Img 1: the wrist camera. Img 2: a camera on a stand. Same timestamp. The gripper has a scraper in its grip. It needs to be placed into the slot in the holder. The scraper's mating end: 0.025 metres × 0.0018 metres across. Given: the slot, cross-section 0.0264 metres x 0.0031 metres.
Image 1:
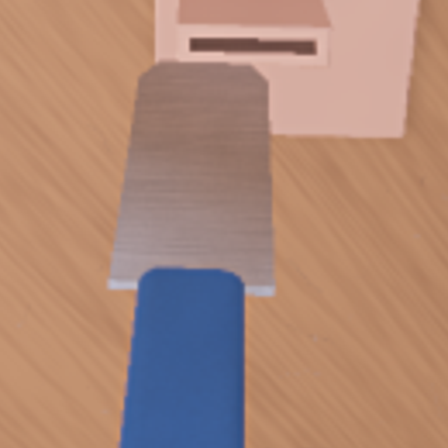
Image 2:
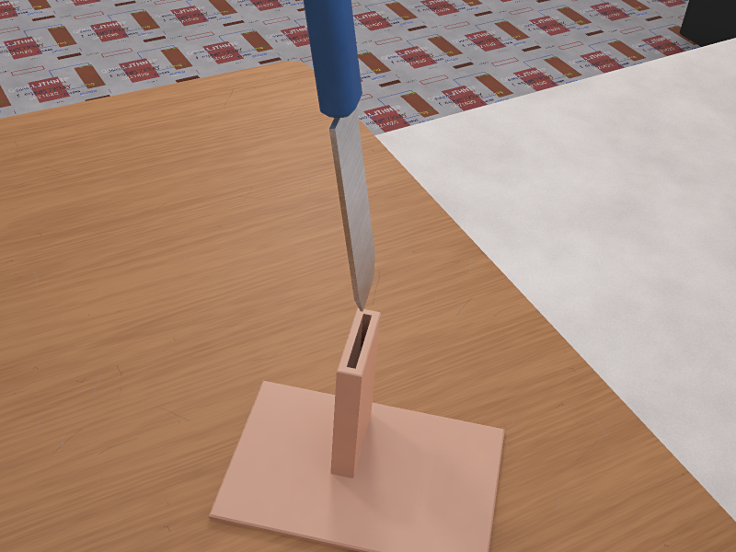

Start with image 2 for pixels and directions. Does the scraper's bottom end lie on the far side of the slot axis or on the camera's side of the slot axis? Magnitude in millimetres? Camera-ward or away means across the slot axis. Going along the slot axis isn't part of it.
10.1 mm to the far side
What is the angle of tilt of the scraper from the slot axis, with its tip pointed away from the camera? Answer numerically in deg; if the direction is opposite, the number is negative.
-2.9
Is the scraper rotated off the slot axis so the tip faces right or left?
Right
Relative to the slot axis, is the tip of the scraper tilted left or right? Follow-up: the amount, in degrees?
9.6° right
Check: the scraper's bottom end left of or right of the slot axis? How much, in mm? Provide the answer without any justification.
1.4 mm right
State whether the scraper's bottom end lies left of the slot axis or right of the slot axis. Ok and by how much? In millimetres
1.4 mm right
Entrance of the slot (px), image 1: x=253, y=45
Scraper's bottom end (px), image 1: x=204, y=64
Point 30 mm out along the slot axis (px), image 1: x=259, y=94
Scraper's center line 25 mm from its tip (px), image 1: x=200, y=129
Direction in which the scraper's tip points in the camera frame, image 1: [0.07, -0.59, 0.80]
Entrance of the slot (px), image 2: x=359, y=340
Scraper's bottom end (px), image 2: x=367, y=294
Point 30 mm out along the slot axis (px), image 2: x=364, y=274
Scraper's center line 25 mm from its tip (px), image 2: x=359, y=234
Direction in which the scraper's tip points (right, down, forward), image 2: [0.10, 0.78, 0.61]
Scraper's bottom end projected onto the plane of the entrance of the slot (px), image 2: x=365, y=320
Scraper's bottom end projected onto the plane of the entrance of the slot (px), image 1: x=204, y=45
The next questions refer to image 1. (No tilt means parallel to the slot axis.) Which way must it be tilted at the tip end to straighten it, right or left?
left
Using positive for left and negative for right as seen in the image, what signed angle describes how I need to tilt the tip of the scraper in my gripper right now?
2.4°
